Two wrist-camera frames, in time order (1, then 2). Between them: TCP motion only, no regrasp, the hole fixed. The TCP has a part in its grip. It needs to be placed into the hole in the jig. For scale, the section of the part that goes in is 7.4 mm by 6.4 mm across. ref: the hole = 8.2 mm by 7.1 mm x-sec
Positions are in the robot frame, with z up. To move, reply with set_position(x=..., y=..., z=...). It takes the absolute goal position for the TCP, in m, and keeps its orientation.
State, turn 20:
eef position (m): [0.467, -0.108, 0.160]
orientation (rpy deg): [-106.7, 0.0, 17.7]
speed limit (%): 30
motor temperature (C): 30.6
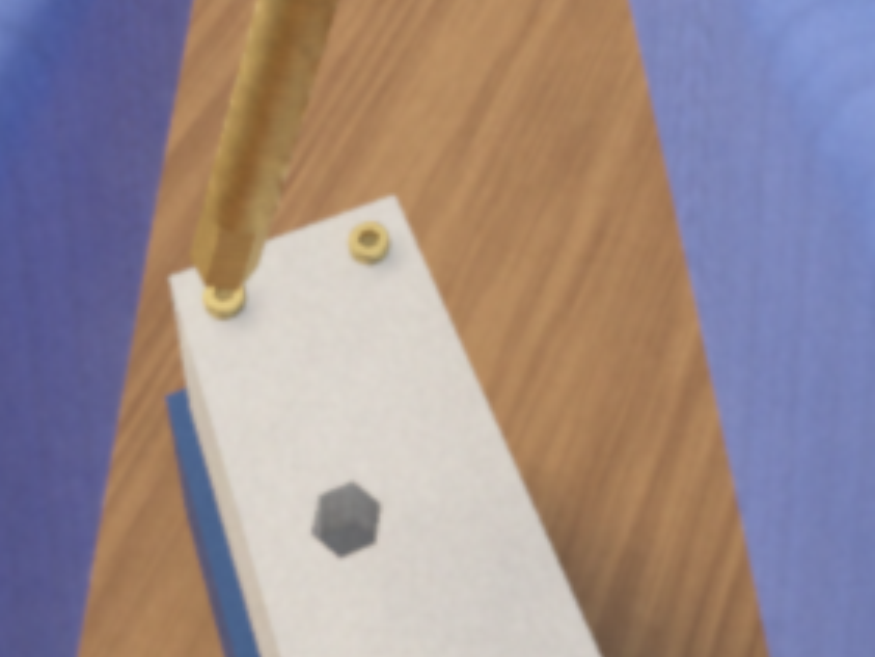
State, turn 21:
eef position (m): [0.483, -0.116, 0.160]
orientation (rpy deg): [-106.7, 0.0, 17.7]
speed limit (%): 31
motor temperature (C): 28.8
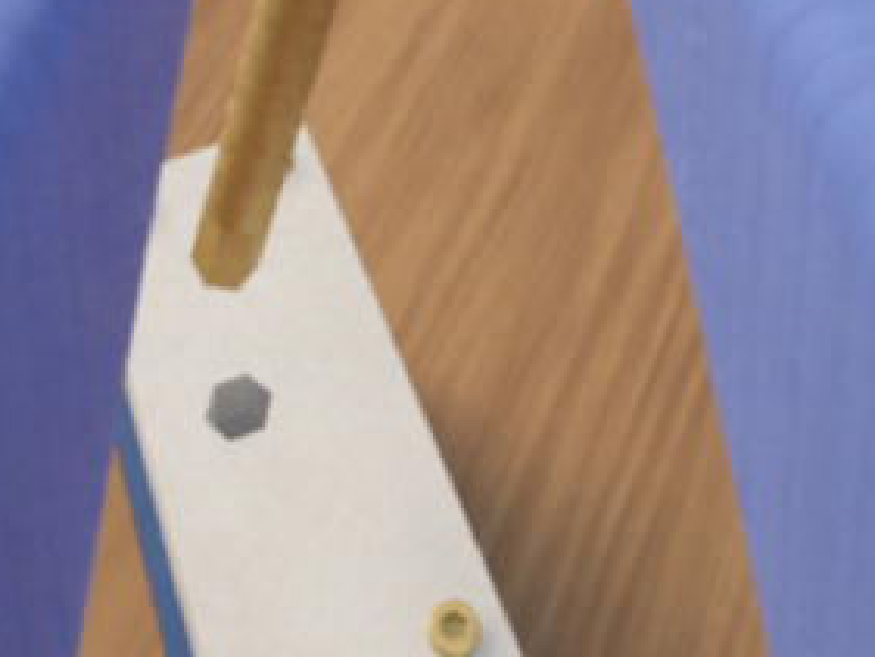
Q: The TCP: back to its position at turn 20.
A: set_position(x=0.467, y=-0.108, z=0.160)
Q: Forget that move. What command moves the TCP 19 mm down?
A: set_position(x=0.483, y=-0.116, z=0.141)
